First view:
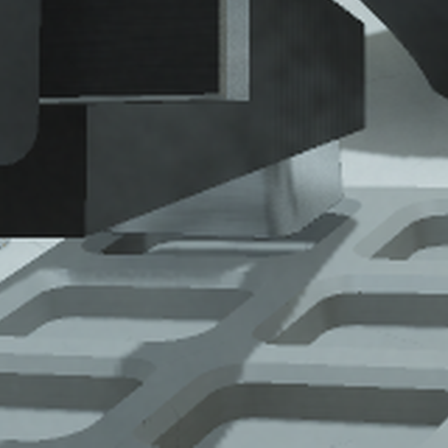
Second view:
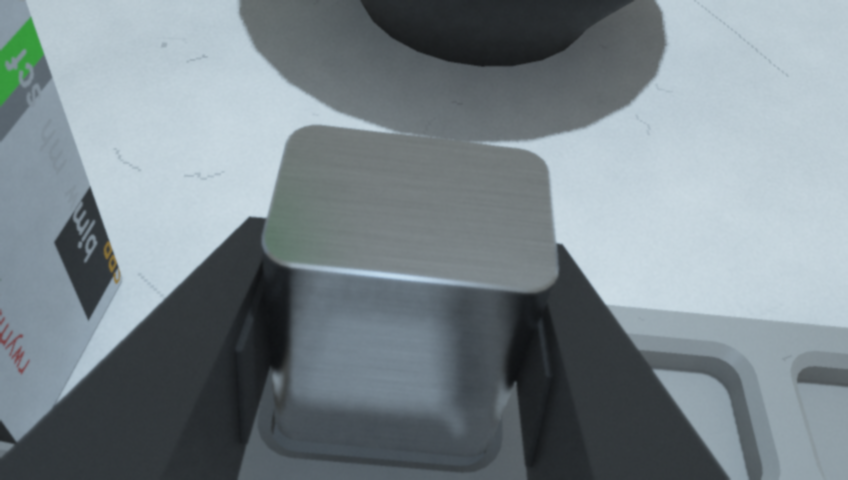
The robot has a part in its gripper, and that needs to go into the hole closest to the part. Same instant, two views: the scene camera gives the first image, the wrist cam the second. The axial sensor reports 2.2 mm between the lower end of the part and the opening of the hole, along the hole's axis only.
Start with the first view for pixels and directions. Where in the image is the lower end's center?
(220, 212)
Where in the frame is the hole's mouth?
(222, 225)
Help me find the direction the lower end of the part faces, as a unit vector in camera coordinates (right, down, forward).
[0.09, 0.99, 0.14]
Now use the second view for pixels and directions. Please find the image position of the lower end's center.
(388, 381)
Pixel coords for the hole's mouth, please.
(385, 382)
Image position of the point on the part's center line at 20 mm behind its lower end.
(399, 307)
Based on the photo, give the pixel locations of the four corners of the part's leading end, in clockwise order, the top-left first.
(295, 311), (491, 331), (492, 460), (270, 439)
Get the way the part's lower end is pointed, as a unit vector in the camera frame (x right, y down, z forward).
[-0.11, 0.65, 0.75]
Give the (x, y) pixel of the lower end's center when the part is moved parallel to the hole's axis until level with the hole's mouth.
(387, 388)
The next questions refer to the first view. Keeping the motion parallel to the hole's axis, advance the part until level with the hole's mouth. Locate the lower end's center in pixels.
(222, 227)
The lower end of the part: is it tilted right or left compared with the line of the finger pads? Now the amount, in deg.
Hard to tell from this view: probably between 22° left and 9° right. A closer look or another angle would help.
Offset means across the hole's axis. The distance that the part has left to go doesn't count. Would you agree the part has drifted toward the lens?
Yes
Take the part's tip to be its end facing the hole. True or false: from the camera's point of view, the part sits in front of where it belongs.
True
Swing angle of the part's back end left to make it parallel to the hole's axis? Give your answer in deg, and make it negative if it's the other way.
1
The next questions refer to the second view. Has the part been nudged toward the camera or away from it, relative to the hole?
Toward it
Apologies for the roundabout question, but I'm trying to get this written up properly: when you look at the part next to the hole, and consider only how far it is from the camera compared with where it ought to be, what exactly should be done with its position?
Move it farther from the camera
